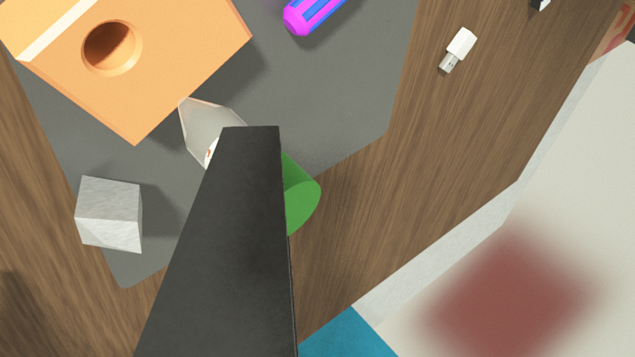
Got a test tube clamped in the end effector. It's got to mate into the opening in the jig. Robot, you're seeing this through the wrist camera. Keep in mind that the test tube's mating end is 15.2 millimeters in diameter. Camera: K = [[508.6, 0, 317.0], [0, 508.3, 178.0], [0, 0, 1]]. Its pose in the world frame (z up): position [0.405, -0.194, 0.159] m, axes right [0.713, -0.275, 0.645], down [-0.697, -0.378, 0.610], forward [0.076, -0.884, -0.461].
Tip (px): (183, 102)
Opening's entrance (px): (112, 49)
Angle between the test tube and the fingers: 40°
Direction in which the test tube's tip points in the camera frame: [-0.64, -0.61, 0.46]
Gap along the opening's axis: 34.8 mm
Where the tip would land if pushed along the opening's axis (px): (123, 40)
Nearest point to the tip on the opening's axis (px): (172, 112)
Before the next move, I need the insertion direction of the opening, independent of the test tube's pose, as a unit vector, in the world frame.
[0.00, 0.00, -1.00]
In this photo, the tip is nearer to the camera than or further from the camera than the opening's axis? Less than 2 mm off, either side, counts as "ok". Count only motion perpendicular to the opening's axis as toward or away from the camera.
ok
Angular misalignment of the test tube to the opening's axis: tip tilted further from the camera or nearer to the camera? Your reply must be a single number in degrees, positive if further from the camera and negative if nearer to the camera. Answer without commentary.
0
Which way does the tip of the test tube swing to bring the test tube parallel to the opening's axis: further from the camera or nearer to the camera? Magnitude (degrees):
0°
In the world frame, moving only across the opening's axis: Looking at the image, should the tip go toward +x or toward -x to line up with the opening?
-x
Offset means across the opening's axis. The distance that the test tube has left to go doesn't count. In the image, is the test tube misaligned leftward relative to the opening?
No
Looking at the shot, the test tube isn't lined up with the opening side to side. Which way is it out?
Right
